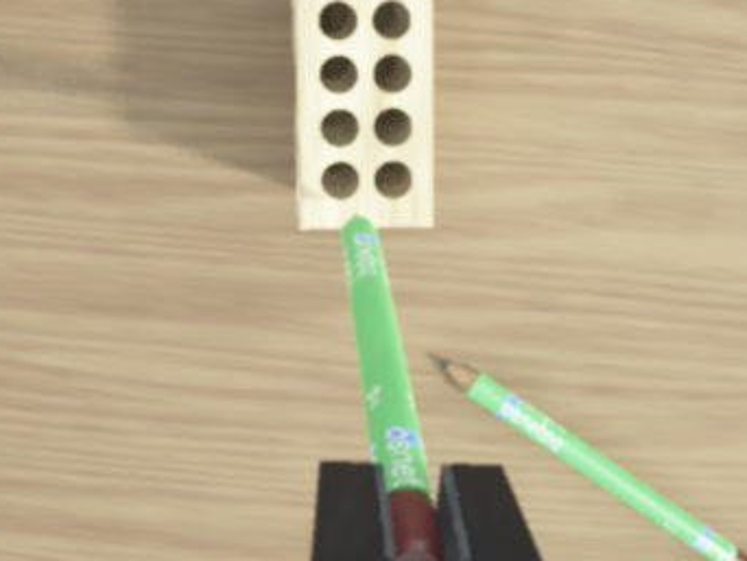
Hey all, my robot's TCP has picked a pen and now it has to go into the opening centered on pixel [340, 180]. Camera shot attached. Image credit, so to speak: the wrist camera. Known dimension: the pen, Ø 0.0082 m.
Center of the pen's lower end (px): (355, 214)
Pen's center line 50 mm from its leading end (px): (369, 294)
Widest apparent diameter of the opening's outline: 40 px
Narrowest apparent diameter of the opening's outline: 40 px
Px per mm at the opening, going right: 4.0
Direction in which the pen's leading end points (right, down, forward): [0.08, -0.33, 0.94]

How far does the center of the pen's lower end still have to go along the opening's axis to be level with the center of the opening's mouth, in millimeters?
Unclear from nearly end-on: about 0 to 28 mm. A look from the side would help.
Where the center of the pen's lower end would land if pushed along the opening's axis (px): (353, 208)

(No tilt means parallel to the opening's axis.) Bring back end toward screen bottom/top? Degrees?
Toward screen top, 8°

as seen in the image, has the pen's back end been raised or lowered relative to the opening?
it's been lowered.

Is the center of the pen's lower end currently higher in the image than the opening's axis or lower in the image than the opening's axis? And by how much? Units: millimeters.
Lower, 7.0 mm

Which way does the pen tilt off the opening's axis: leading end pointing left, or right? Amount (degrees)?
0°

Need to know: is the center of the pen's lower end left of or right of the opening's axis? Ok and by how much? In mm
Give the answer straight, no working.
Right, 3.5 mm
